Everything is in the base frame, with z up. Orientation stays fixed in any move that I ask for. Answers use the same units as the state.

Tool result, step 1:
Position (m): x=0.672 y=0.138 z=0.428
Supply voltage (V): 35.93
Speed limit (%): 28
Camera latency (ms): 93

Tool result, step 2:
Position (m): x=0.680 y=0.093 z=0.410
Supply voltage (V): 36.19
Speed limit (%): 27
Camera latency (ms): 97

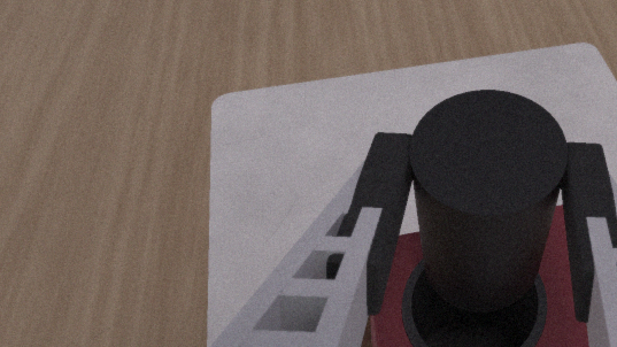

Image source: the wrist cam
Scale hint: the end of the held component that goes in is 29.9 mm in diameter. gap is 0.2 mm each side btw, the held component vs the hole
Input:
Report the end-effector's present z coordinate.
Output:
0.410
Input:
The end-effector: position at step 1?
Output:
x=0.672 y=0.138 z=0.428
